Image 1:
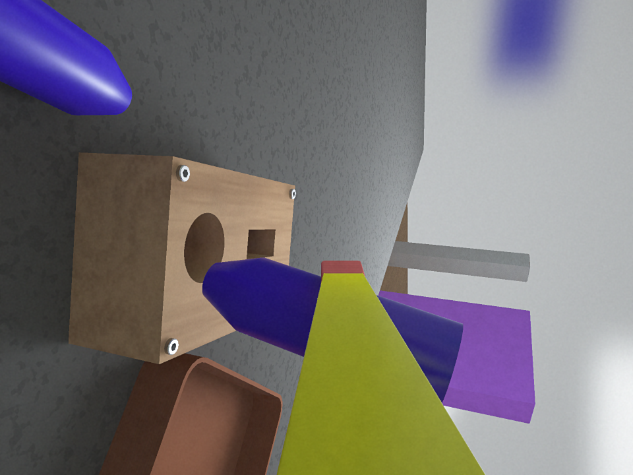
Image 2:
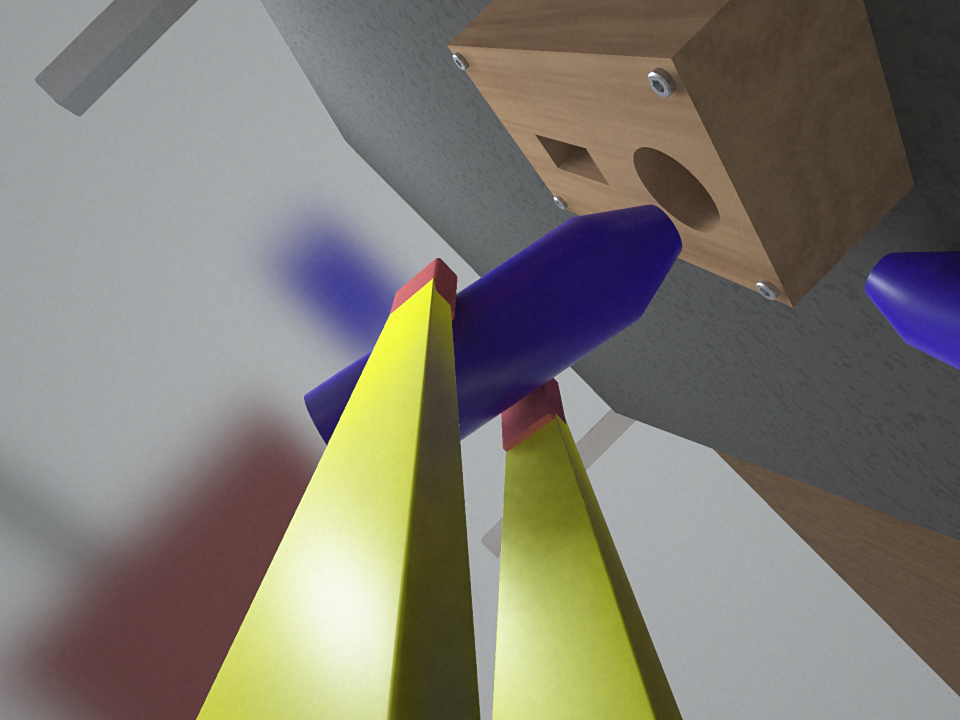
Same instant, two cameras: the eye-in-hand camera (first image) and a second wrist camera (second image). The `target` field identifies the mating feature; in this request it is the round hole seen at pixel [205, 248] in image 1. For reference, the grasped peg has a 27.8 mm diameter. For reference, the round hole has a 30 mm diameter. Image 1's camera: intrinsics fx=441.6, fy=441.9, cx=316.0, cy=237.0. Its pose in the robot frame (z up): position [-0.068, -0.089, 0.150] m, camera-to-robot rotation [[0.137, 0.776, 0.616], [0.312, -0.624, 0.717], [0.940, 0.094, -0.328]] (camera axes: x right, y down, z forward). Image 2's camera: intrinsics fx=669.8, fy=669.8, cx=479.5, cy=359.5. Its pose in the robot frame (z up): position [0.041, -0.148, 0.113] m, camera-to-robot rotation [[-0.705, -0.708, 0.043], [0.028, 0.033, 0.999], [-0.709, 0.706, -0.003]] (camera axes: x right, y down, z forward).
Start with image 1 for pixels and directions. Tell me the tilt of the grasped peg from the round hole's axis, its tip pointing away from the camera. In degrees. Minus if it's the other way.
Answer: -5
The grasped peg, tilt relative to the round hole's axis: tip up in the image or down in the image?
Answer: up
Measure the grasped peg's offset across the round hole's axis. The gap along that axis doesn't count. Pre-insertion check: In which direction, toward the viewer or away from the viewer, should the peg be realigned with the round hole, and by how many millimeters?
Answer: Away from the viewer, 18.0 mm
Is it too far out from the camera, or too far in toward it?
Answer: Too far in toward the camera, 18.0 mm.
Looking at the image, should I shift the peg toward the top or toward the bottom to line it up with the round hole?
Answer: Shift it toward the top of the image.
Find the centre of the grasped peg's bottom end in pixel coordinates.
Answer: [212, 279]
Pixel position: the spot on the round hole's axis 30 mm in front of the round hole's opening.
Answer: [269, 255]
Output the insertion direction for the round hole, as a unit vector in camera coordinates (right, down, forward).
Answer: [-0.94, -0.09, 0.33]
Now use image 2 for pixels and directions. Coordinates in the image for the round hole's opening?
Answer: [675, 191]
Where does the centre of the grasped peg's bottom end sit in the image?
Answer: [662, 229]
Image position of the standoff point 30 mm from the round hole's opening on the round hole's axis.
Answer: [594, 271]
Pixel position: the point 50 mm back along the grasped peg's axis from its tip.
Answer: [483, 350]
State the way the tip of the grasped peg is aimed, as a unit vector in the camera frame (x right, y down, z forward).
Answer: [0.83, -0.56, 0.07]
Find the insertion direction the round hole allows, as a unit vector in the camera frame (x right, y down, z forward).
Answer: [0.71, -0.71, 0.00]
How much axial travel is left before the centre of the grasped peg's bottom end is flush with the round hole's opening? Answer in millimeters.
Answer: 16.6 mm
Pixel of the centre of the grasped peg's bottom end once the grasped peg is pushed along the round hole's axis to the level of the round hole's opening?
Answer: [714, 178]
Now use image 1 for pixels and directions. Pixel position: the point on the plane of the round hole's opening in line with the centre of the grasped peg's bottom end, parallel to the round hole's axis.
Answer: [175, 274]
